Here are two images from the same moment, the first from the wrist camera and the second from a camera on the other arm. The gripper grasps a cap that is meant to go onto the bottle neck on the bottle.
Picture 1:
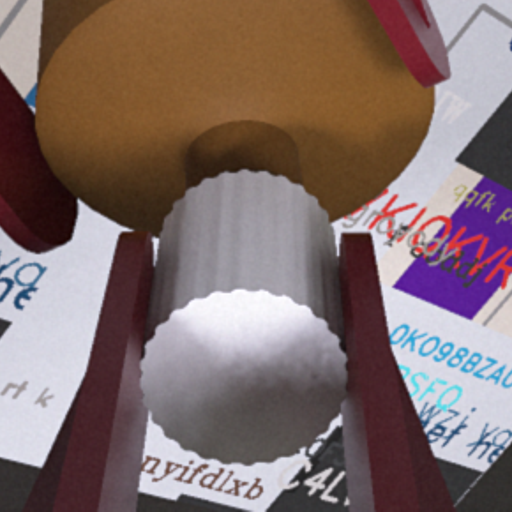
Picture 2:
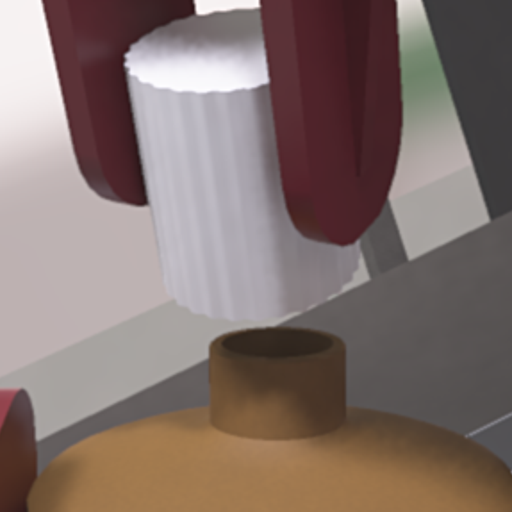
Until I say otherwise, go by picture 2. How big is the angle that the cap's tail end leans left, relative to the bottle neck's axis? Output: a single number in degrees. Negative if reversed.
6
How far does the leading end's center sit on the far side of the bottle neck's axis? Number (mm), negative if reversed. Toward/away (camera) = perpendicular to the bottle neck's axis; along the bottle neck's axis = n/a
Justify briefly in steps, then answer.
Picture 2: leading end at [261, 263], bottle neck at [277, 342]
Picture 1: leading end at [247, 249], bottle neck at [246, 210]
Let g be the gap along the axis, d the offset away from picture 2's camera, and s the offset to the right in picture 2
s ≈ -2.1 mm
In picture 2 it looks 10.0 mm out along the axis: 0.97 g + 0.25 d = 10.0
In picture 1 it looks -0.3 mm across the axis (right is positive): 0.45 d - 0.89 s = -0.3
Solving: g = 11.6 mm, d = -4.8 mm
Answer: -4.8
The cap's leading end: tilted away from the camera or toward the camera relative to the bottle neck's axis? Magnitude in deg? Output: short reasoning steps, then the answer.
If it were straight, the cap would be seen about 79° from end-on
It's seen about 58° from end-on
Its tail end leans 79 - 58 = 21° toward the camera, so its leading end points away from the camera
Answer: away, 21°
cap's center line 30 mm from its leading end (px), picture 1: [244, 379]
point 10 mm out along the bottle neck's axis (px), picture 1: [251, 263]
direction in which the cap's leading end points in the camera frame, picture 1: [-0.01, -0.34, 0.94]
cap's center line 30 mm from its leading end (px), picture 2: [233, 47]
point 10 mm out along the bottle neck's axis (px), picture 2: [277, 268]
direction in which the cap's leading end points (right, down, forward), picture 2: [0.09, 0.89, 0.45]
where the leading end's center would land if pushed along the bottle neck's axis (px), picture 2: [261, 352]
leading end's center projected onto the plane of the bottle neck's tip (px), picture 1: [242, 187]
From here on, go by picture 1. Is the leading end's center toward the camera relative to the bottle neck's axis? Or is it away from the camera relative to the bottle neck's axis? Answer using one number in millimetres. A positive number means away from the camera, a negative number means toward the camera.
-5.4
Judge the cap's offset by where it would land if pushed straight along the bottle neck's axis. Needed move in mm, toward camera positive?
-5.4 mm
